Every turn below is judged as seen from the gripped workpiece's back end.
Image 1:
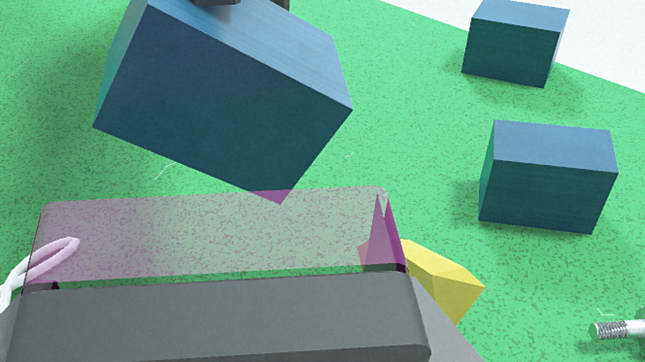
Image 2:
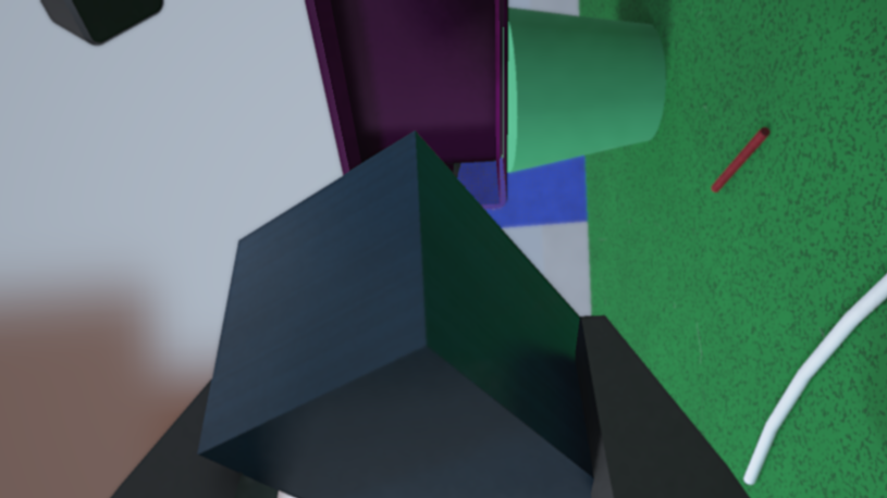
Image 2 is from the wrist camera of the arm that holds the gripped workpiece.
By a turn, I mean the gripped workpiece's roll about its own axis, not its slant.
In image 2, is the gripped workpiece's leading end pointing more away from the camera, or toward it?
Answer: Away
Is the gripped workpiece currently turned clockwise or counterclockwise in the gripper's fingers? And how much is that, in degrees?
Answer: Counterclockwise, 31°
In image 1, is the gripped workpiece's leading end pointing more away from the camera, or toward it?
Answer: Toward
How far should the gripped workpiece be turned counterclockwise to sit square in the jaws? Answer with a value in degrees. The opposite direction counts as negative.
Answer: -31
